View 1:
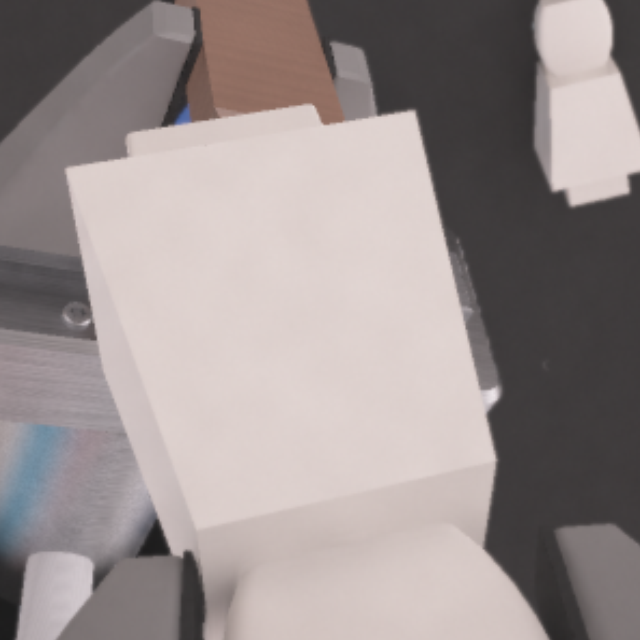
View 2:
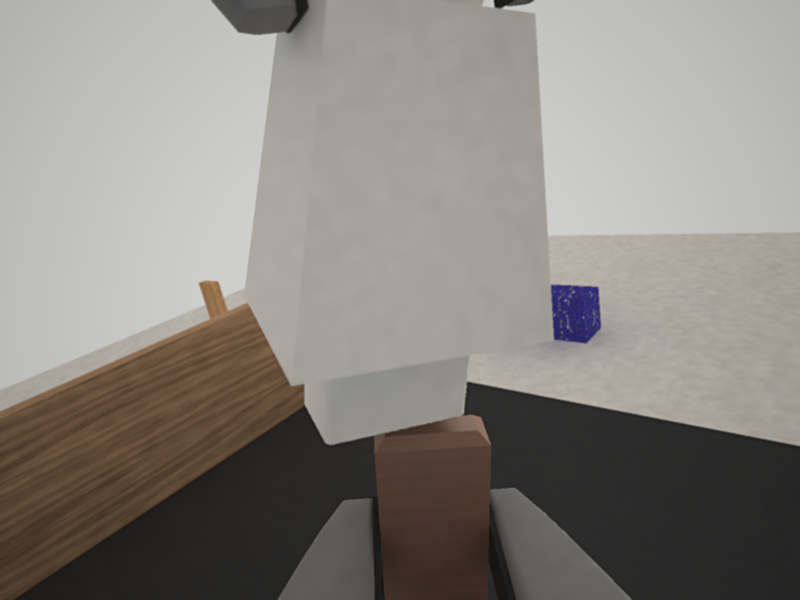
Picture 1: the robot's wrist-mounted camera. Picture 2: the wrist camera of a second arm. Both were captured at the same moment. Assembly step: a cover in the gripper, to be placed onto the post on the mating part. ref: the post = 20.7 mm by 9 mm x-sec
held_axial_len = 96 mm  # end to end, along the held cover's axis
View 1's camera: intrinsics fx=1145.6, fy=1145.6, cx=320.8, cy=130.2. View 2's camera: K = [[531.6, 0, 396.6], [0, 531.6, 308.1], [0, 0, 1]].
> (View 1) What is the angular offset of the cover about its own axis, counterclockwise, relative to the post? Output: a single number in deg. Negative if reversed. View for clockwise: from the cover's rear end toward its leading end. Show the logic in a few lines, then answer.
Across its leading end, its midline runs from (130, 173) to (315, 142)
Matched to the post, that would run from (133, 145) to (309, 168)
So it's rolled about 21° counterclockwise
=> 21
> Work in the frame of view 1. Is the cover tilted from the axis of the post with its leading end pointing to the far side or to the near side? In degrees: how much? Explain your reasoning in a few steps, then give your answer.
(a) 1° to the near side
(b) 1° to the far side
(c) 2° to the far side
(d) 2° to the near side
If it were straight, the cover would be seen about 38° from end-on
It's seen about 40° from end-on
Its rear end leans 40 - 38 = 2° to the far side, so its leading end points to the near side
=> d
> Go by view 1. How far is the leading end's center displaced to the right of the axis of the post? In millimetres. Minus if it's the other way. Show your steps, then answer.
Leading end at (224, 157), post at (275, 154)
Gap along the axis ≈ 3.8 mm
Pushed straight on, it lands at (221, 141)
Its miss has a component of 50.2 px left
Scale that way ≈ 7.05 px/mm
Offset = 50.2 / 7.05 = 7.1 mm
=> -7.1
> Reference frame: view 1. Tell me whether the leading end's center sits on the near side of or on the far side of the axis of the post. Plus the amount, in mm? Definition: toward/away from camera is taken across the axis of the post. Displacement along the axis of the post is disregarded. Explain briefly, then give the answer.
View 1: leading end at (224, 157), post at (275, 154)
View 2: leading end at (383, 409), post at (430, 425)
Let g be the gap along the axis, d the offset away from view 1's camera, and s the offset to the right in view 1
s ≈ -7.1 mm
In view 1 it looks -1.2 mm out along the axis: 0.62 g + 0.78 d + 0.03 s = -1.2
In view 2 it looks 2.9 mm out along the axis: 0.83 g - 0.47 d + 0.3 s = 2.9
Solving: g = 3.7 mm, d = -4.2 mm
=> Near side, 4.2 mm
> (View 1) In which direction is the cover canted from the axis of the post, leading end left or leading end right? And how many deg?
Left, 5°
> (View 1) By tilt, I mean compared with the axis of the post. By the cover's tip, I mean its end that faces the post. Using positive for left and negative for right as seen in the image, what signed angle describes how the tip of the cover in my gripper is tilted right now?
5°
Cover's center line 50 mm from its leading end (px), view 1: (314, 451)
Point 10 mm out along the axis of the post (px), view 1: (285, 198)
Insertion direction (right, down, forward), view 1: [-0.17, -0.59, 0.79]
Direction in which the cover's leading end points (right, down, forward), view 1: [-0.25, -0.60, 0.76]
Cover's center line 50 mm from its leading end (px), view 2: (395, 116)
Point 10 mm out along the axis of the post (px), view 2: (428, 377)
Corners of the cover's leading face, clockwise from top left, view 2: (303, 403), (429, 379), (465, 416), (326, 447)
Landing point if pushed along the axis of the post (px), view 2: (384, 427)
